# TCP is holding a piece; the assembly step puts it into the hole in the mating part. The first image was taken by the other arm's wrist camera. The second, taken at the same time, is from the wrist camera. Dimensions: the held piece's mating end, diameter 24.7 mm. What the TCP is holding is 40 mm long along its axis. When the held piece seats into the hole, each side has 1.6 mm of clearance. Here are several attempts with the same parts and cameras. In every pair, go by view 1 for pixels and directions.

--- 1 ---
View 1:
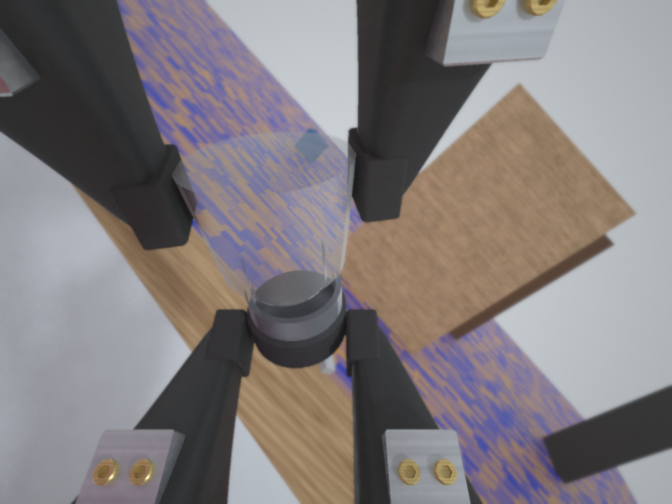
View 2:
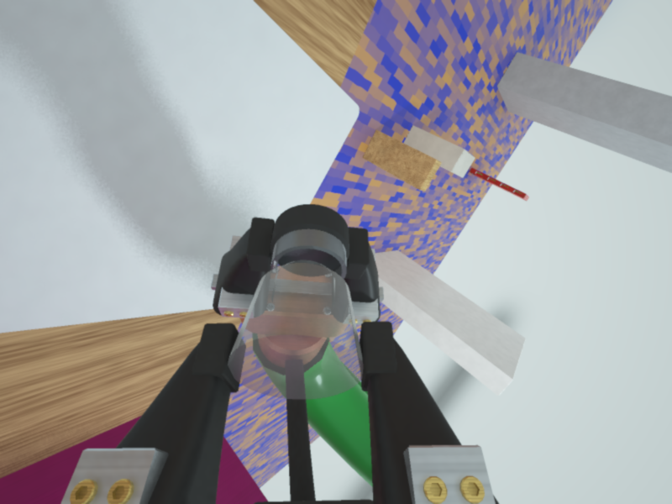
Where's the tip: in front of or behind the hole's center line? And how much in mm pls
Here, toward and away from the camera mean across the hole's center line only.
1.3 mm in front
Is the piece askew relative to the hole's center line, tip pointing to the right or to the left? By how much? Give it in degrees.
0°
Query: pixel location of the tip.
(288, 279)
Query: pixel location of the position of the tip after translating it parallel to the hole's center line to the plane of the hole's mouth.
(289, 287)
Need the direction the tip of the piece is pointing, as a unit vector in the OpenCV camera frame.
[0.05, 0.81, 0.58]

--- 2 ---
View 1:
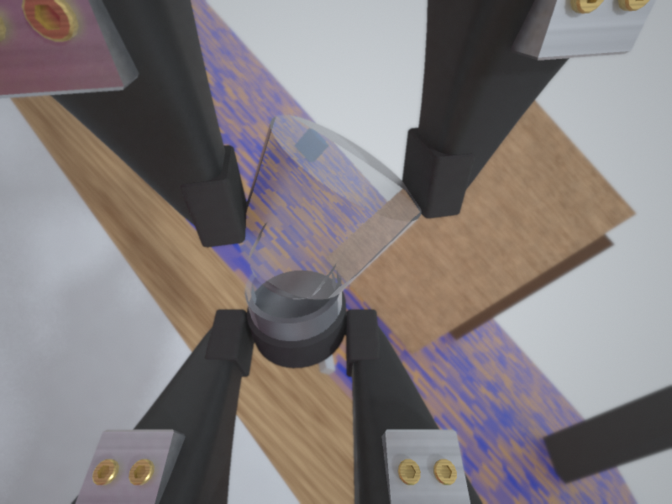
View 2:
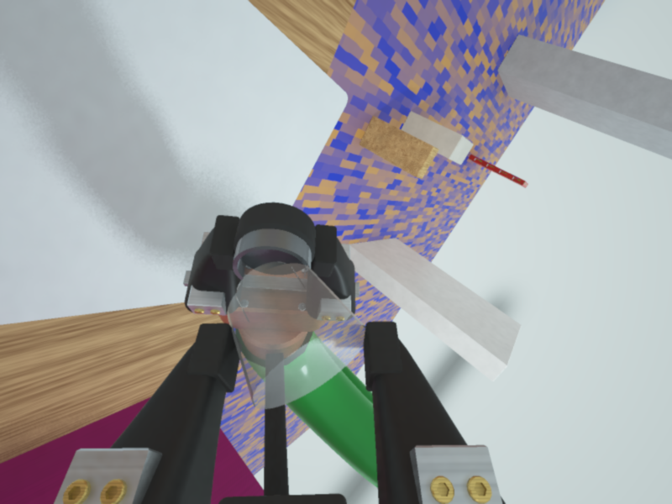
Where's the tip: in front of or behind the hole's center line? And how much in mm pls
0.4 mm behind
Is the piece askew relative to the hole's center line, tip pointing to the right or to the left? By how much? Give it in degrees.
32° left
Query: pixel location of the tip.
(285, 270)
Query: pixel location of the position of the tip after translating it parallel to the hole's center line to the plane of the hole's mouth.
(287, 284)
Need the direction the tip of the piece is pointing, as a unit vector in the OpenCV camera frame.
[-0.50, 0.71, 0.50]

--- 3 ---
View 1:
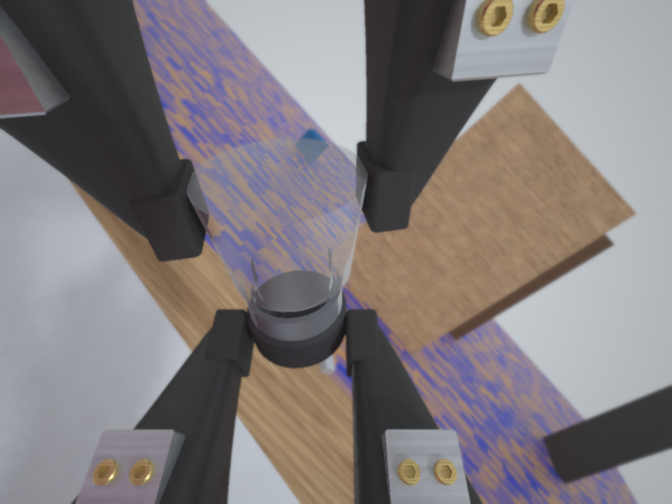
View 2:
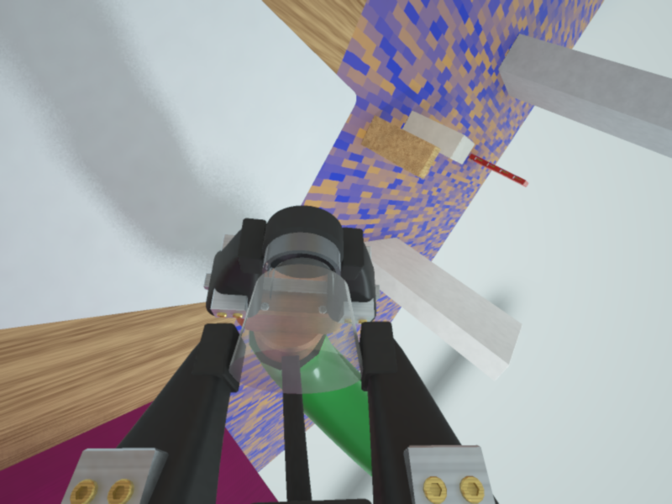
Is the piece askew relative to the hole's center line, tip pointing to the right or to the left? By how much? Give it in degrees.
0°
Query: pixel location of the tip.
(295, 283)
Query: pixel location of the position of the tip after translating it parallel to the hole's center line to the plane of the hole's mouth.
(295, 283)
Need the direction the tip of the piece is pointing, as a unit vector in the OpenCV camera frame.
[0.02, 0.76, 0.65]

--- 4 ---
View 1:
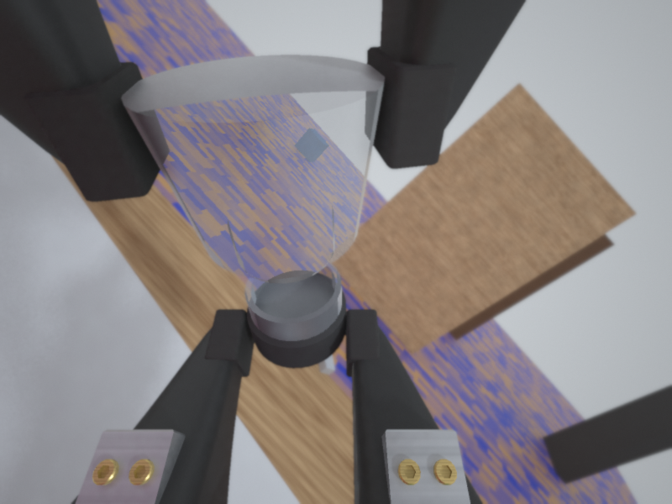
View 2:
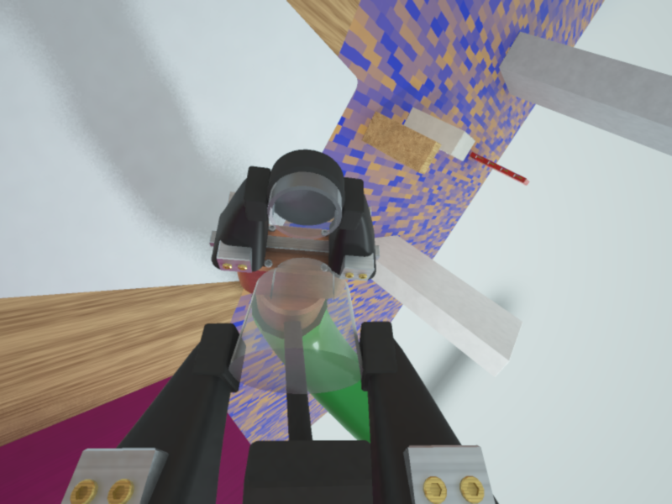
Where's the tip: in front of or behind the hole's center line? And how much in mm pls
10.8 mm in front
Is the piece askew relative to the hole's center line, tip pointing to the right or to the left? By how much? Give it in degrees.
0°
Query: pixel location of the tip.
(287, 250)
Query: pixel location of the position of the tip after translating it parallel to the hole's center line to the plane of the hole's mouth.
(296, 309)
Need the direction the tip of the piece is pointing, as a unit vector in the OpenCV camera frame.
[0.02, 0.76, 0.65]

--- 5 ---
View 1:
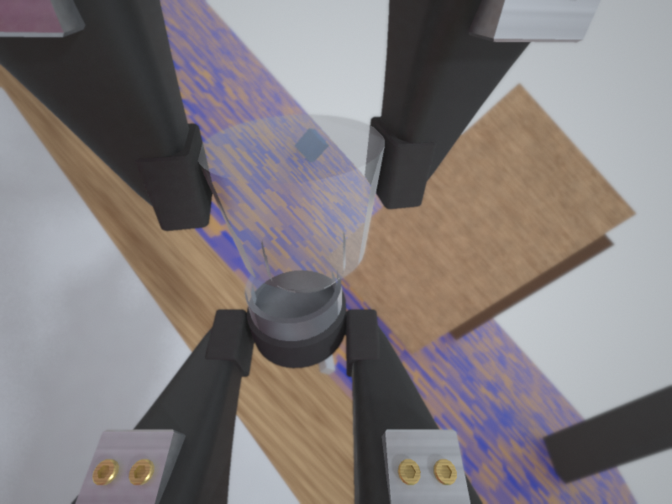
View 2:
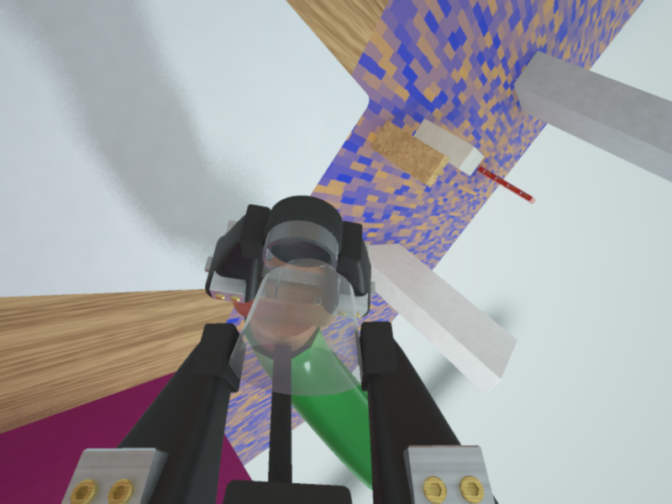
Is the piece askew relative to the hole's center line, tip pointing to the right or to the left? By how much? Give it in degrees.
0°
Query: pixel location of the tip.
(306, 266)
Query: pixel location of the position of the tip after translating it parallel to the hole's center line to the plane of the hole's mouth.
(308, 282)
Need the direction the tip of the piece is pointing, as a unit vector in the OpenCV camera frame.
[0.03, 0.78, 0.62]

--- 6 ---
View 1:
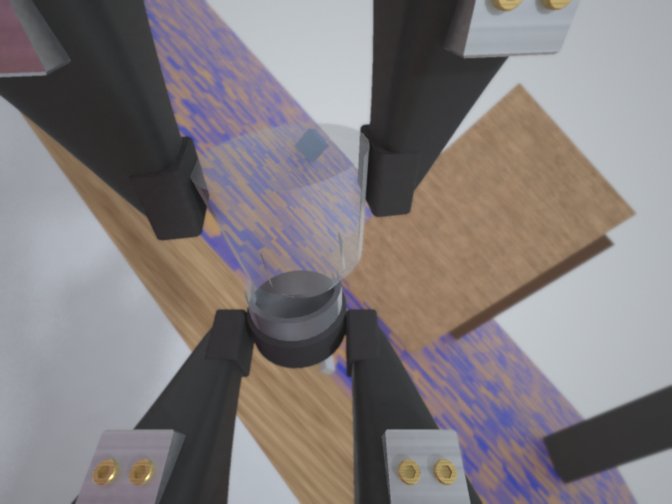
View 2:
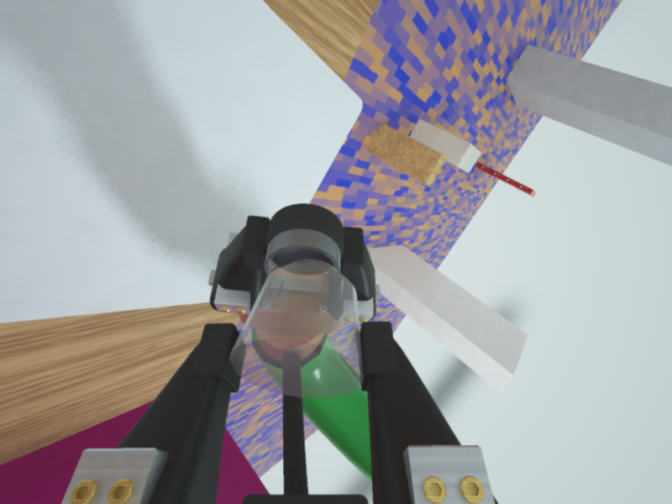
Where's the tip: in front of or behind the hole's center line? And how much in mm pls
0.4 mm behind
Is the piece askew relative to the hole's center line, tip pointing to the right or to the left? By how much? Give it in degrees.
5° right
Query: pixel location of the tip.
(307, 271)
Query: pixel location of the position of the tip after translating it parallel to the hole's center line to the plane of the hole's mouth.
(308, 281)
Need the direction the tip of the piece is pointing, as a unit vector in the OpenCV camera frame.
[0.11, 0.78, 0.61]
